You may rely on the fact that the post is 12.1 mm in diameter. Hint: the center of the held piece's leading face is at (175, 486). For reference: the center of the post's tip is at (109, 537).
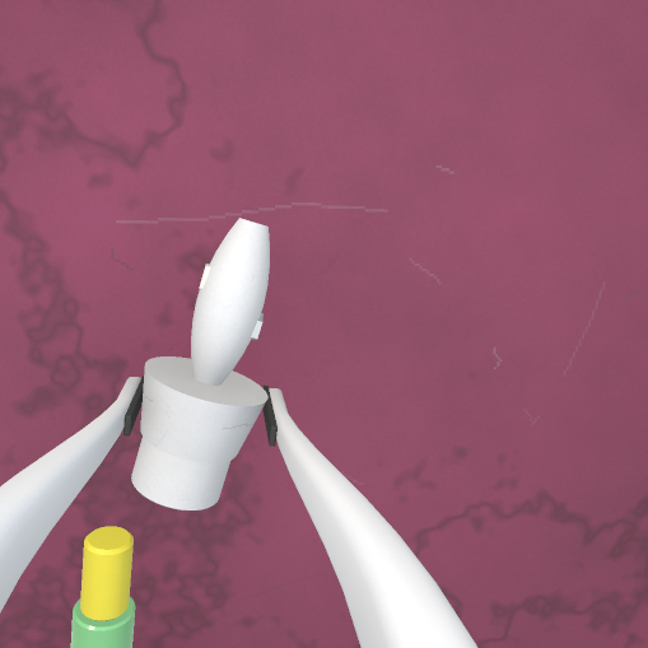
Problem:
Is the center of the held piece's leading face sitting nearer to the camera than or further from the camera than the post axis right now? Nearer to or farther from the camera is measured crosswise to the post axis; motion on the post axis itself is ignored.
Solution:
Further
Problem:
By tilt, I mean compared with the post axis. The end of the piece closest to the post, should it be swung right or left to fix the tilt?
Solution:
It should be swung right.
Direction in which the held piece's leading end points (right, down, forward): [-0.29, 0.94, 0.15]
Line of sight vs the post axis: 57.5 degrees
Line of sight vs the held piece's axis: 62.9 degrees
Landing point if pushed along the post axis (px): (171, 533)
